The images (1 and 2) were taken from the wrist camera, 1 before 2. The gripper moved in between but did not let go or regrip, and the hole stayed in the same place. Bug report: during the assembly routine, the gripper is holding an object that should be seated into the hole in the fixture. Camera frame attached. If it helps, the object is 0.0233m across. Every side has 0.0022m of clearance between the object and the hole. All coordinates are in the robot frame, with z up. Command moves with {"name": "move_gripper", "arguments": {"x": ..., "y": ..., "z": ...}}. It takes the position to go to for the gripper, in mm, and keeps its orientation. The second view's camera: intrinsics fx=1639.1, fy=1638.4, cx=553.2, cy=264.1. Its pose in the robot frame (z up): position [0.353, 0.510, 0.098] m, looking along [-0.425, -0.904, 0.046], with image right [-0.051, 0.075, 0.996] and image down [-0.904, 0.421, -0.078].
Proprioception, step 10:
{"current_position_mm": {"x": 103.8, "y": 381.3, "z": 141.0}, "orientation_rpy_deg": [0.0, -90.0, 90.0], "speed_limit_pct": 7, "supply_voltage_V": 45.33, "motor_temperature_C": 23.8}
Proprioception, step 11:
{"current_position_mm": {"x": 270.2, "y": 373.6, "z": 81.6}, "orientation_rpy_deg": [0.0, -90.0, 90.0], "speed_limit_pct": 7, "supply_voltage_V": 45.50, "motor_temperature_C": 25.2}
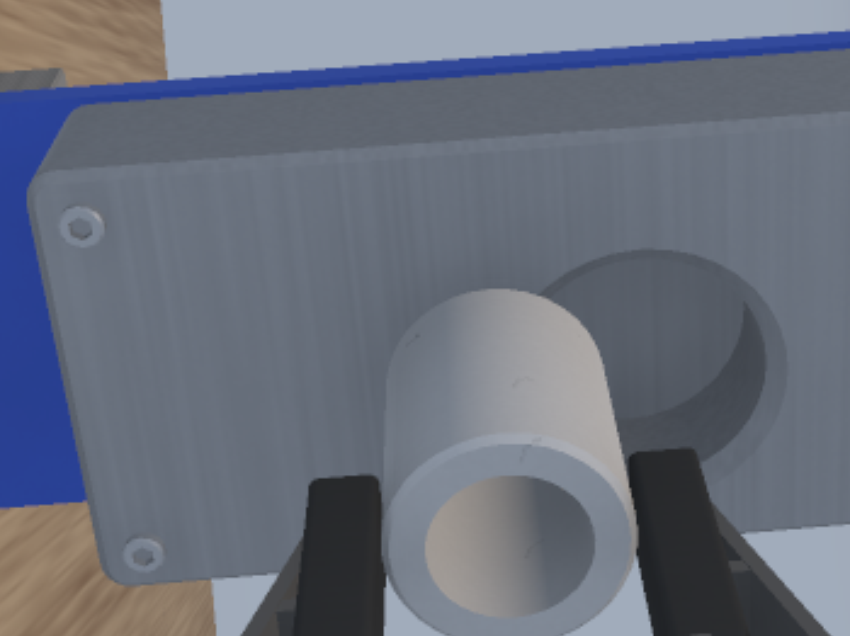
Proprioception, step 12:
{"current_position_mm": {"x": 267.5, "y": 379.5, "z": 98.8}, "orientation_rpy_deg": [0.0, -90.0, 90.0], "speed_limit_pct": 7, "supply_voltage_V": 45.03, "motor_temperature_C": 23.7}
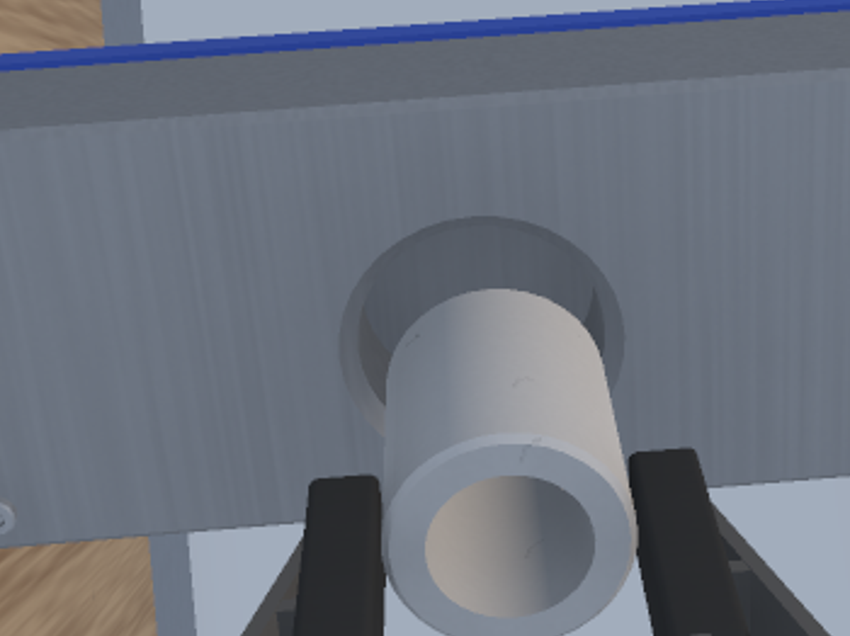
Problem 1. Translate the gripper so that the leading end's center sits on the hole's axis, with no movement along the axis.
{"name": "move_gripper", "arguments": {"x": 268.0, "y": 379.5, "z": 97.7}}
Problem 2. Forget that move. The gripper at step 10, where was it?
{"x": 103.8, "y": 381.3, "z": 141.0}
